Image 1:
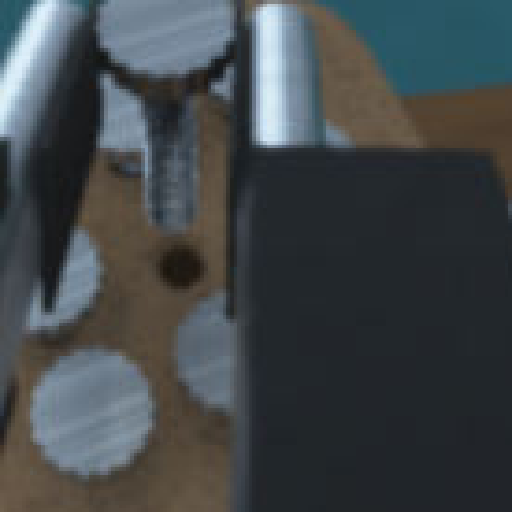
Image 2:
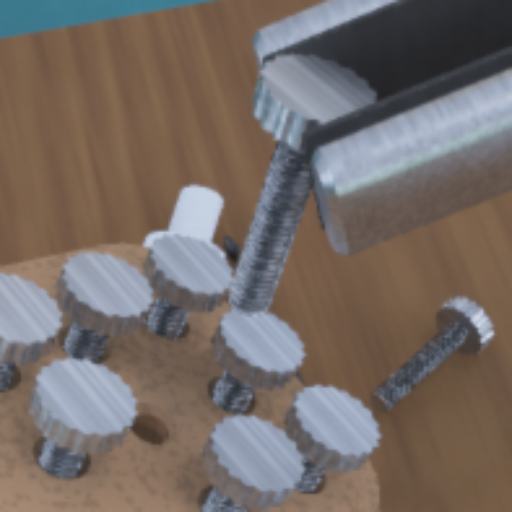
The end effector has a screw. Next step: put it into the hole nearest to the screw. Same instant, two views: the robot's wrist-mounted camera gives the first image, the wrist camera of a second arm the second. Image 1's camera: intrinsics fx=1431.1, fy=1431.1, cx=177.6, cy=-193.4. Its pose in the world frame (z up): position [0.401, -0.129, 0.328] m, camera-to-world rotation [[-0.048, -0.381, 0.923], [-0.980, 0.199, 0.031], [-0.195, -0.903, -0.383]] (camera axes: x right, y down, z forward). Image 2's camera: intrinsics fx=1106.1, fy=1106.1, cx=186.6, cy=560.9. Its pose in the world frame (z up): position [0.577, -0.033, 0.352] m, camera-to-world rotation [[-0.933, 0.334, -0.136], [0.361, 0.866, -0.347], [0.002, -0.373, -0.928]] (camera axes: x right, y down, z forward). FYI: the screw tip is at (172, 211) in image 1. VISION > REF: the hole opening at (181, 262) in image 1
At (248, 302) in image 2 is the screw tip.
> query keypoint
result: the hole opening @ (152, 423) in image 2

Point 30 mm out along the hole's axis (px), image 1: (173, 150)
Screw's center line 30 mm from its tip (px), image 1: (166, 38)
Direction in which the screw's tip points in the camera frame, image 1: [0.02, 0.77, 0.63]
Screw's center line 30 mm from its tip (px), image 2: (313, 107)
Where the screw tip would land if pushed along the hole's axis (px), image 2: (183, 425)
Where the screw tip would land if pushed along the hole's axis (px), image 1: (179, 302)
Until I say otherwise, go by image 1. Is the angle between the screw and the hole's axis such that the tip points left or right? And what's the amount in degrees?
Left, 1 degree
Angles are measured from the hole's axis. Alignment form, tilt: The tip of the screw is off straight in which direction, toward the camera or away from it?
The tip is off straight by 9° toward the camera.
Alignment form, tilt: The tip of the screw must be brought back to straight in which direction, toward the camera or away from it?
The tip must be brought back 9° away from the camera.
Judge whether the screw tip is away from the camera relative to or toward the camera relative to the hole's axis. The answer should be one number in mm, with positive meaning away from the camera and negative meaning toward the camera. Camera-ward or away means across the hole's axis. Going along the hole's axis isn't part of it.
-5
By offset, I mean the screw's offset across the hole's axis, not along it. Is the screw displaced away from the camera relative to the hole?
No
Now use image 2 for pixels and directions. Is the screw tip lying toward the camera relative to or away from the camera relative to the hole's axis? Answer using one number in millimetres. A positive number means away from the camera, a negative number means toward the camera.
3
